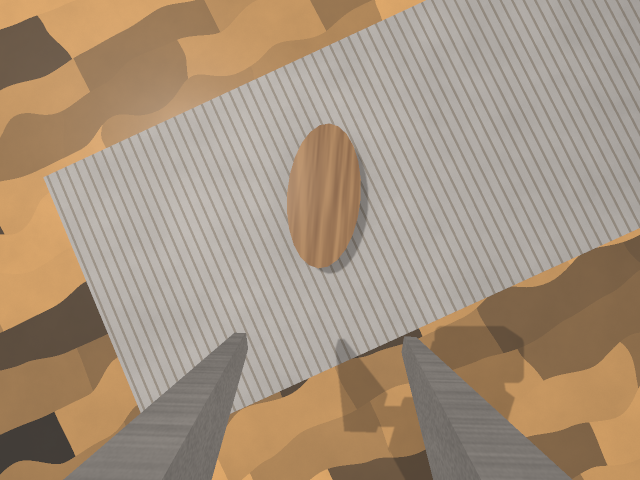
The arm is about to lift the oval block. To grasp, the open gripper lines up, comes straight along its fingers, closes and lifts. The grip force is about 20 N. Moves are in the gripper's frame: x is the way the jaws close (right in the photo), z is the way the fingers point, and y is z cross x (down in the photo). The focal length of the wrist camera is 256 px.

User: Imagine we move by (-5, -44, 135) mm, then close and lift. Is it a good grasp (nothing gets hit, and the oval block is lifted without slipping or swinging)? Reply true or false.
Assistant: true

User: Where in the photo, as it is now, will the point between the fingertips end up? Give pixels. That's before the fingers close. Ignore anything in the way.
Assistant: (320, 192)
